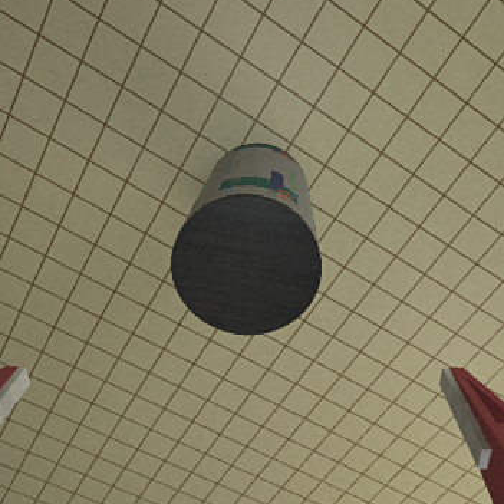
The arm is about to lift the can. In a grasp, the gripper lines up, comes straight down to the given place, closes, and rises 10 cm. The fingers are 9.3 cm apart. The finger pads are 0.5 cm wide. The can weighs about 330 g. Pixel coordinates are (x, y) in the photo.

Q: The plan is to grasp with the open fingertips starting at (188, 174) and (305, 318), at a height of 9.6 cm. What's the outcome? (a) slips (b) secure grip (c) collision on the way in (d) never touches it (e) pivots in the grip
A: b
